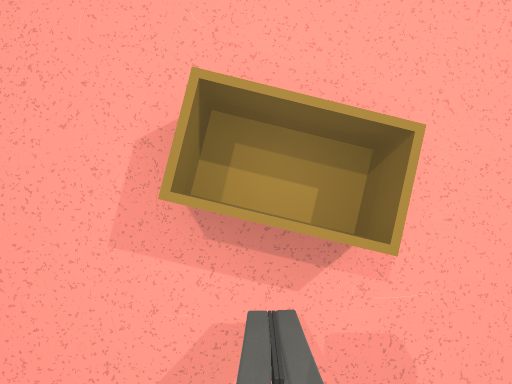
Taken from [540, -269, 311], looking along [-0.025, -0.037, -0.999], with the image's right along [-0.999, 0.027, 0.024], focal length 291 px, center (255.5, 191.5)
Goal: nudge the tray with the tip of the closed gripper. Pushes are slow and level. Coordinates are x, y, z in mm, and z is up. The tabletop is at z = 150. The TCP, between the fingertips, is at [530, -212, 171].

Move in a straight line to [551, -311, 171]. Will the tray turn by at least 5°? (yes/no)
yes

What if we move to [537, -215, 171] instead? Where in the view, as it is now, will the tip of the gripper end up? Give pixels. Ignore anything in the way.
[256, 316]

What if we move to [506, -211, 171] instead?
[321, 322]
